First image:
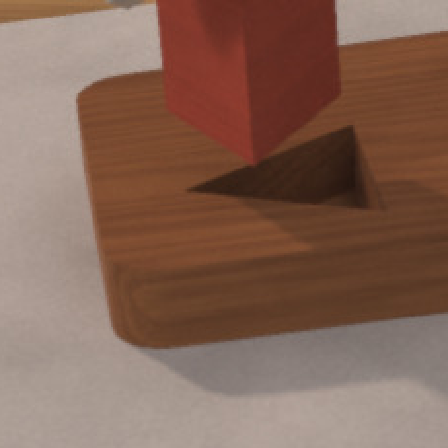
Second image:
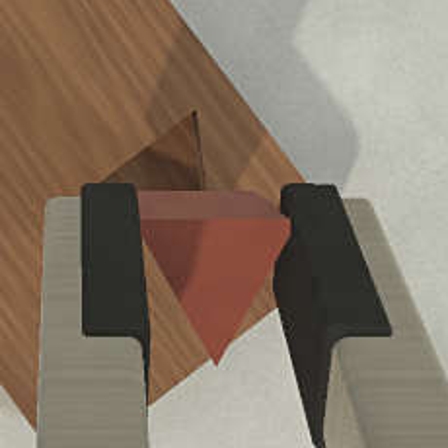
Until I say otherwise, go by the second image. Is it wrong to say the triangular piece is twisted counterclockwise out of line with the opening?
Yes
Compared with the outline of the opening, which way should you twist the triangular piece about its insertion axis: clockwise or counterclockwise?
Twist it counterclockwise.
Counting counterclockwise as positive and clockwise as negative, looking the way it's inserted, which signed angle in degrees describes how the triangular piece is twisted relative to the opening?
-37°
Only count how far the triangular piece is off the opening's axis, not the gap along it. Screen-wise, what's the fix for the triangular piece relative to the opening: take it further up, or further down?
Take it further up on the screen.
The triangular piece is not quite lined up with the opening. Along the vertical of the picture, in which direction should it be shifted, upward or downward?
Upward
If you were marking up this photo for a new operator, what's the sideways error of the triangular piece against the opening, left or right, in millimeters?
Right, 4.0 mm
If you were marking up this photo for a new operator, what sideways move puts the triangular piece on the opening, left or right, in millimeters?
Left, 4.0 mm
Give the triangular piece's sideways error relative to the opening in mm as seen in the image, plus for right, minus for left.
+4.0 mm
